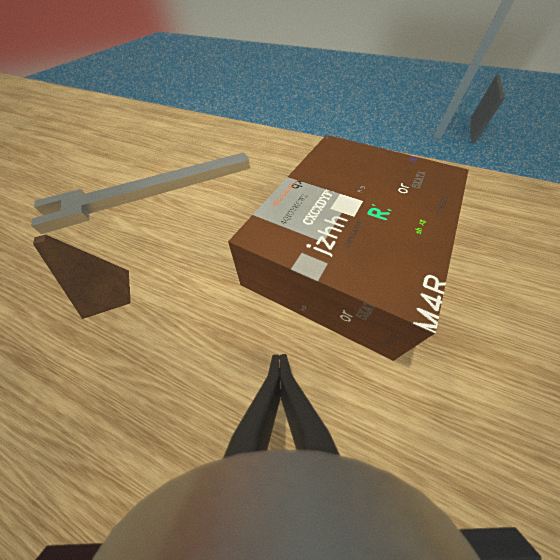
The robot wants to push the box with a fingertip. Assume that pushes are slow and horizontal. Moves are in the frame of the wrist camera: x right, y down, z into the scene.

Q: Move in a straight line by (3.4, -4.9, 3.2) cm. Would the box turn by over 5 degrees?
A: No.

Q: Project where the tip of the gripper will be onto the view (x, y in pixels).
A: (323, 288)

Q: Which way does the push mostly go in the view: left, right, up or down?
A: up

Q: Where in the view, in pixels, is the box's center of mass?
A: (353, 227)

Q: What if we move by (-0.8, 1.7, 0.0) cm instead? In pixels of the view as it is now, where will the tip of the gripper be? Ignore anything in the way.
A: (267, 392)

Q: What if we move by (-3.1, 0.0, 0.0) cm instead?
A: (231, 365)
